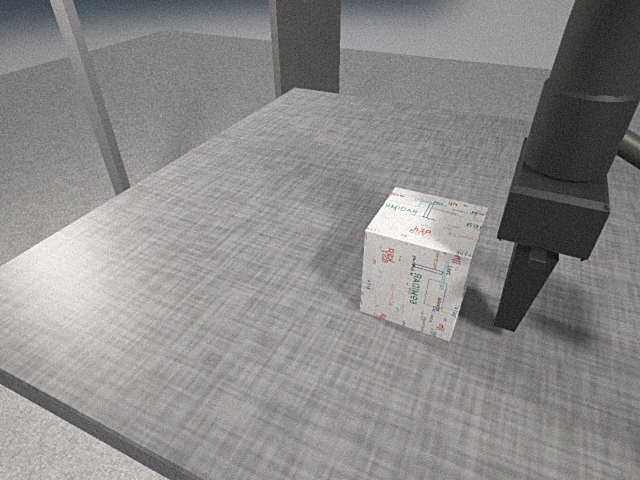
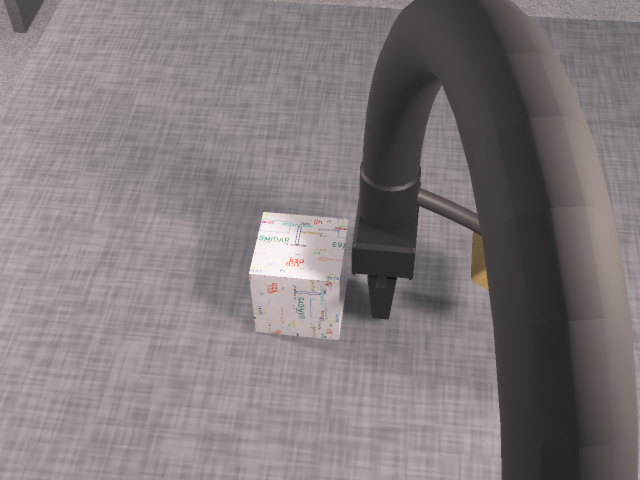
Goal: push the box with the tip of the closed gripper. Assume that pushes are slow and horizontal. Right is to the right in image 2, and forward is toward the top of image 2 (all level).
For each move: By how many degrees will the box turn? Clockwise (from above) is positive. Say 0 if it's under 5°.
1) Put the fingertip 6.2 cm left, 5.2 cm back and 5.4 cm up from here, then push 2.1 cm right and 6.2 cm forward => -31
